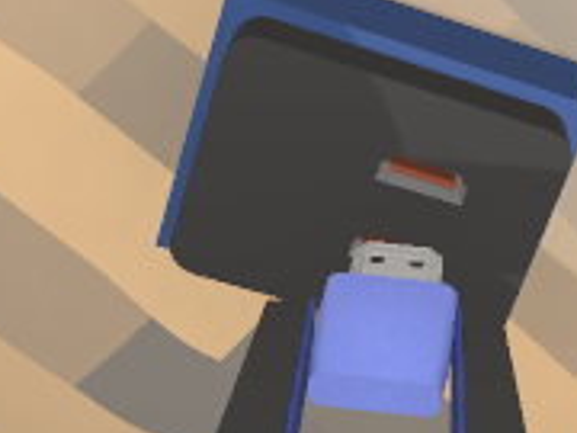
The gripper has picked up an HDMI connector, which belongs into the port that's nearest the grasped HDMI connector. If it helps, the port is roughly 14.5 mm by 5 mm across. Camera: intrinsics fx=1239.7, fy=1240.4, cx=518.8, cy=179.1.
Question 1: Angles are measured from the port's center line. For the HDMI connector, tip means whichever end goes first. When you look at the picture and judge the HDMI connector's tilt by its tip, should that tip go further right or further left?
The tip should go further left.

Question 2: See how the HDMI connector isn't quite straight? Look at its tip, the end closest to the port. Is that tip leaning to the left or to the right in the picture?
Right

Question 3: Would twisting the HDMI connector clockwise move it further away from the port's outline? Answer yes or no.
No

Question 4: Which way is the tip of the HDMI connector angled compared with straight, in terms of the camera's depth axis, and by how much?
Toward the camera, 14°

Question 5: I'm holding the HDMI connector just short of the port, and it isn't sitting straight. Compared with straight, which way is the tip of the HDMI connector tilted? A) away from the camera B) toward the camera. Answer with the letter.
B

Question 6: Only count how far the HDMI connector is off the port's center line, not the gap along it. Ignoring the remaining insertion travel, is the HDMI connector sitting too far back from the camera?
No.
